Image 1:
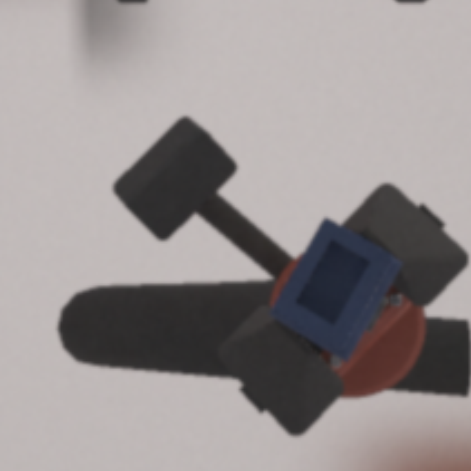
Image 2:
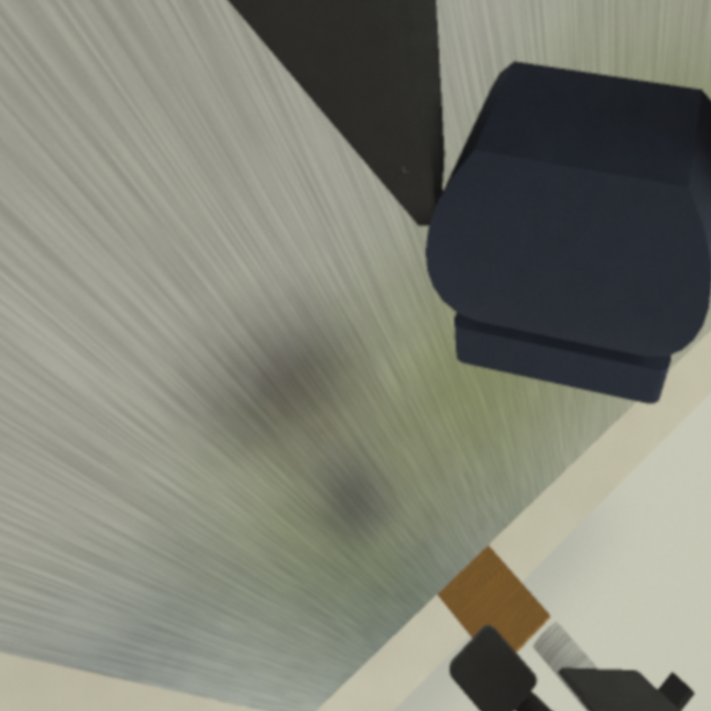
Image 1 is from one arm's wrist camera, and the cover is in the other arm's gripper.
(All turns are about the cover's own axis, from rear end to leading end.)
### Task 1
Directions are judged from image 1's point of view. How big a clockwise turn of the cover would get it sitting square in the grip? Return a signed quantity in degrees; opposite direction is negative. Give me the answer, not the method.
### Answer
14

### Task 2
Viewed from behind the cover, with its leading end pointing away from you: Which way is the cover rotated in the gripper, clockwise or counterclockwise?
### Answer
clockwise

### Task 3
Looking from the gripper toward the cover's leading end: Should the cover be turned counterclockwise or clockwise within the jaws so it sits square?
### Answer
counterclockwise
